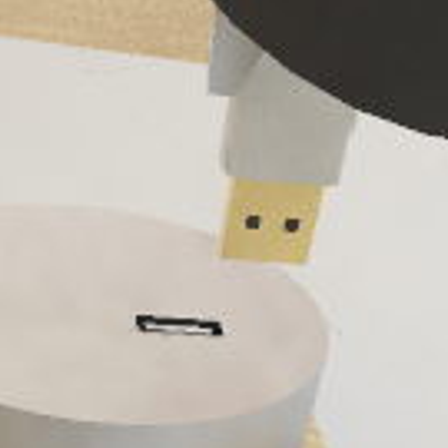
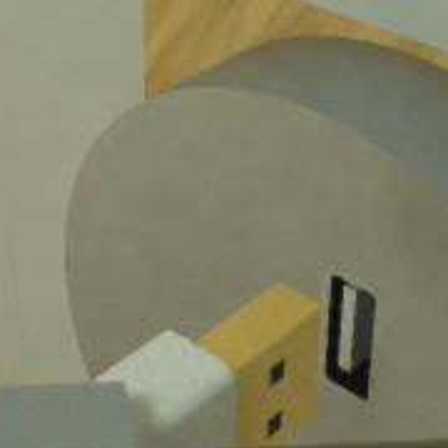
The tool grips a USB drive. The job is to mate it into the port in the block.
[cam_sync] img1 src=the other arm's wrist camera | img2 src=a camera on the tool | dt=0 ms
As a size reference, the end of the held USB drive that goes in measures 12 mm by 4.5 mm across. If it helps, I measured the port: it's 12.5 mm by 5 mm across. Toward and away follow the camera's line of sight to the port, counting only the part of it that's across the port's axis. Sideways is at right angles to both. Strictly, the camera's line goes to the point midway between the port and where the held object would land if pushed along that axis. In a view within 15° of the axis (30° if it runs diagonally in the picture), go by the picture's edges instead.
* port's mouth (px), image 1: x=179, y=326
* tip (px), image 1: x=261, y=255
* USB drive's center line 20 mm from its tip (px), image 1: x=291, y=113
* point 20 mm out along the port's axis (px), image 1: x=203, y=195
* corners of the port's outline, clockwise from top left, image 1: x=134, y=314, x=219, y=321, x=224, y=337, x=138, y=331
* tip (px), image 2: x=297, y=350
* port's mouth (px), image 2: x=349, y=337
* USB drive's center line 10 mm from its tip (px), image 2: x=218, y=412
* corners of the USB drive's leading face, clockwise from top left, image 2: x=278, y=280, x=323, y=304, x=315, y=419, x=273, y=393
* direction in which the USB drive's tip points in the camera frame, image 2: [0.72, -0.30, 0.63]
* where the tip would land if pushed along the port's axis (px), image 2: x=389, y=278
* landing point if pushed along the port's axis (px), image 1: x=243, y=342
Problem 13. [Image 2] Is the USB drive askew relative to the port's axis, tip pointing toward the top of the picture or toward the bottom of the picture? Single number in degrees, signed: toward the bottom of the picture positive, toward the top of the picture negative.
0
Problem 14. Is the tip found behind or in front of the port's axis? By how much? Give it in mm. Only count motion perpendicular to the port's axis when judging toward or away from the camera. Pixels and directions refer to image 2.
in front, 9.4 mm
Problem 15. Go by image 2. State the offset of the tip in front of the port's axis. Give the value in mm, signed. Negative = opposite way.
9.4
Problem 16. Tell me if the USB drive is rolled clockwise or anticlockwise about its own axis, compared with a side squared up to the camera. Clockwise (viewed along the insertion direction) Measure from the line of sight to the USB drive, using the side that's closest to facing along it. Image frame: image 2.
anticlockwise
